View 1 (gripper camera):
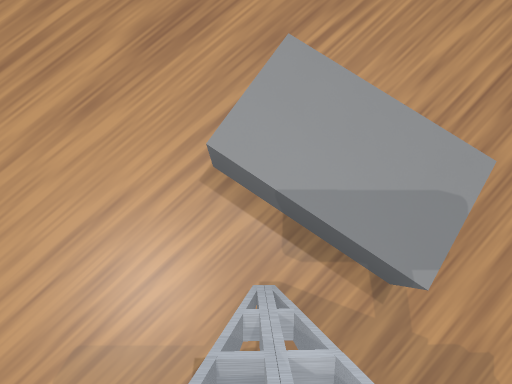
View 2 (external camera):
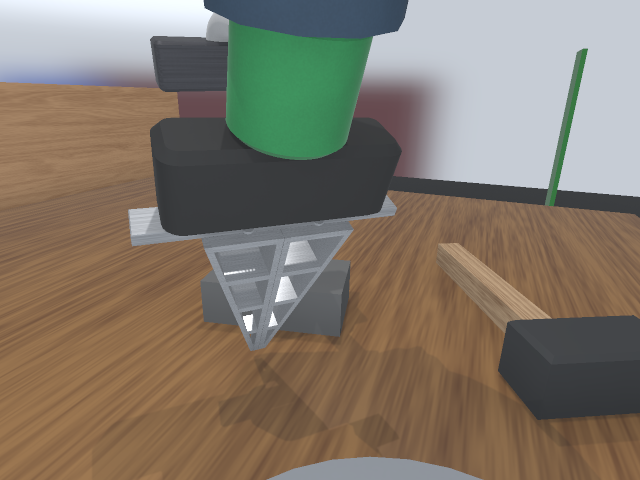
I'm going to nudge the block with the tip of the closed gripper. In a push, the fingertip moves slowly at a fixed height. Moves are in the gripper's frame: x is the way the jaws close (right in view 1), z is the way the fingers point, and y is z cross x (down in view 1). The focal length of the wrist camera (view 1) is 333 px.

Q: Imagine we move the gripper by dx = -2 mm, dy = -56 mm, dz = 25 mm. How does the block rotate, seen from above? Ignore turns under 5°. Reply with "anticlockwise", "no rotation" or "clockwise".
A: clockwise

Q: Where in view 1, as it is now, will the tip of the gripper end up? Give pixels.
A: [258, 162]

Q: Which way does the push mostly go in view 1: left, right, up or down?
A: up

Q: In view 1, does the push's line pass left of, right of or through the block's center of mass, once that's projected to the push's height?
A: Left of it

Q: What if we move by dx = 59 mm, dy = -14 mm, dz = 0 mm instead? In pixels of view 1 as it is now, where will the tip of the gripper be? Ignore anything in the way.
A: [392, 262]

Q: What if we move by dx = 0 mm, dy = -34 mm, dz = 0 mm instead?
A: [264, 219]

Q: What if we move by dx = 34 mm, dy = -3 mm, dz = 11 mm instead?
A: [331, 273]
